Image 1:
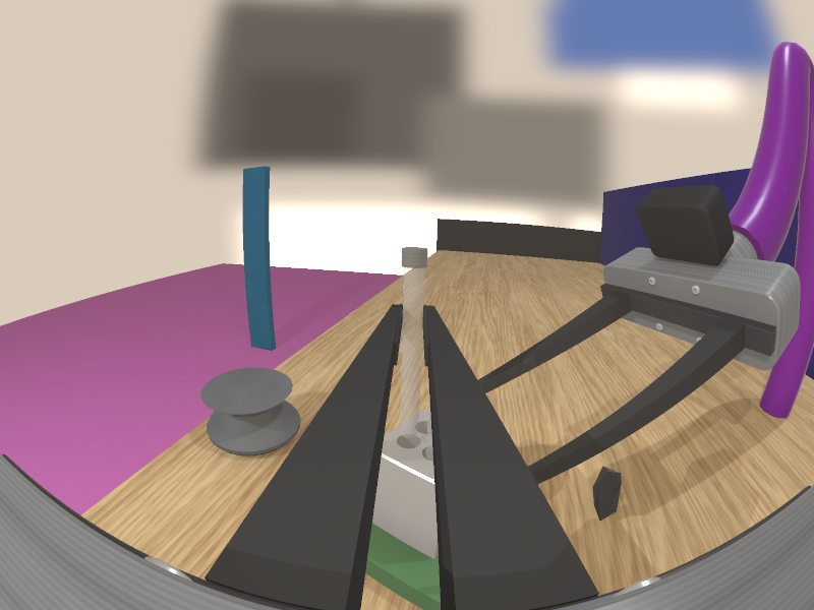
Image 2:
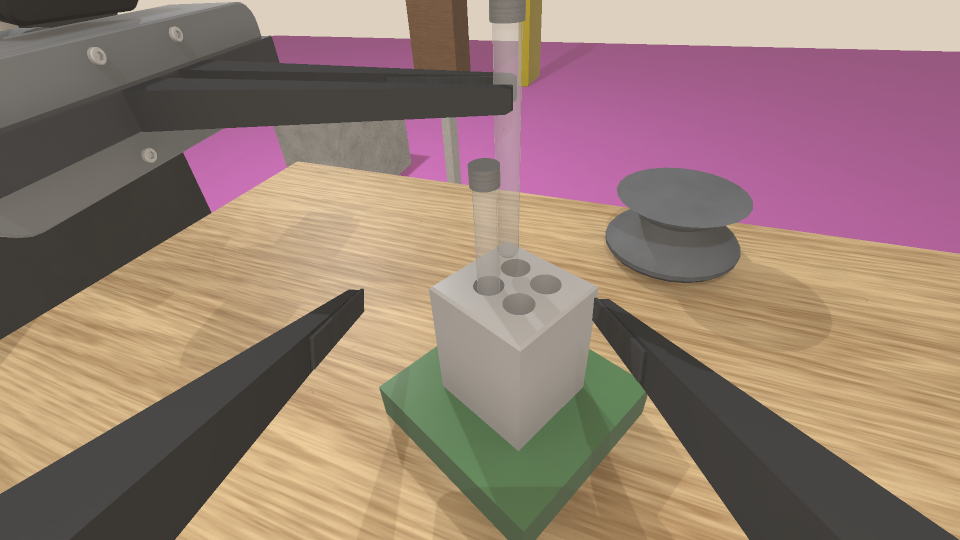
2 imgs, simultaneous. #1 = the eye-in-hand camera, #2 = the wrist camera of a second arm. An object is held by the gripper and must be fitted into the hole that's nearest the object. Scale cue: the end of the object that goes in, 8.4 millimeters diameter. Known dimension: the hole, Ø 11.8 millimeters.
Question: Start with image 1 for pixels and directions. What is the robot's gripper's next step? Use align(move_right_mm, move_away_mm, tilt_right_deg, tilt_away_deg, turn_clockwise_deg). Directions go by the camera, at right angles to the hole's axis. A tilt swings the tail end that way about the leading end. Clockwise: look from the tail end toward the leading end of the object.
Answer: align(0.2, 3.1, 0, 0, 0)
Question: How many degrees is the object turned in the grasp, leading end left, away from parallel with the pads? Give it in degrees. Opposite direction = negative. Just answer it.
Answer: -0.2
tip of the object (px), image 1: (408, 436)
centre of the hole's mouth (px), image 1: (408, 441)
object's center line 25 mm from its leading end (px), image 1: (410, 391)
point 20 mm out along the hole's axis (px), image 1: (410, 407)
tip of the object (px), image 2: (507, 255)
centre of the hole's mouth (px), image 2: (515, 267)
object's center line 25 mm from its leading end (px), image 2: (507, 198)
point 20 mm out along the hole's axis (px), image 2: (515, 224)
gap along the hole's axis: 5.4 mm
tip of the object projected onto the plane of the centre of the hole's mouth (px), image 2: (507, 266)
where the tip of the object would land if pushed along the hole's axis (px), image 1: (408, 445)
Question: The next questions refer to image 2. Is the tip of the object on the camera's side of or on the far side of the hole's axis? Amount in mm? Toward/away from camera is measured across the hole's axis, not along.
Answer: 0.5 mm to the far side
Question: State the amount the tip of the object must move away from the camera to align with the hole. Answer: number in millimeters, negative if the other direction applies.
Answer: -0.5
